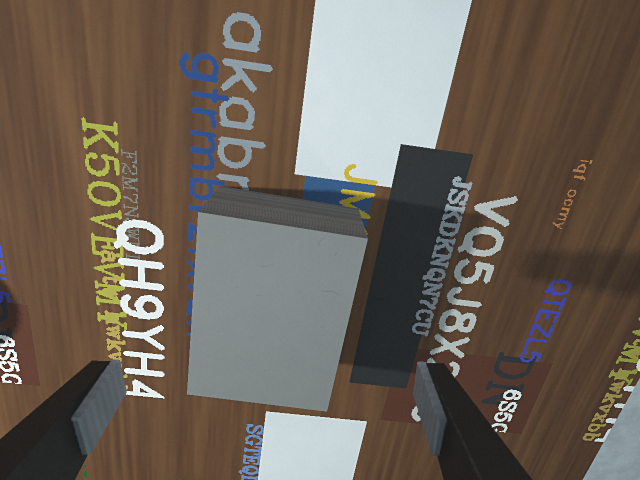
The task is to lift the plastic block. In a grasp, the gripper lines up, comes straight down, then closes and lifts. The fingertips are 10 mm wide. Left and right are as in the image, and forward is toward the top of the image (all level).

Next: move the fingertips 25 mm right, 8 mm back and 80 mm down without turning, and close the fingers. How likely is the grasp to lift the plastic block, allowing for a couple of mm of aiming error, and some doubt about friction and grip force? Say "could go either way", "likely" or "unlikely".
unlikely

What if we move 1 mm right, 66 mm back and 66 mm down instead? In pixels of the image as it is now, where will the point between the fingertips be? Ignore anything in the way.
[294, 390]

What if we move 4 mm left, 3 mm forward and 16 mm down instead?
[262, 327]

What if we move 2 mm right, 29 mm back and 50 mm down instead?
[291, 344]

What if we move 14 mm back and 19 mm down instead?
[279, 369]

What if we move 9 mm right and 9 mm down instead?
[307, 351]

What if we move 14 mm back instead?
[272, 419]

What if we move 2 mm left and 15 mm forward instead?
[256, 322]
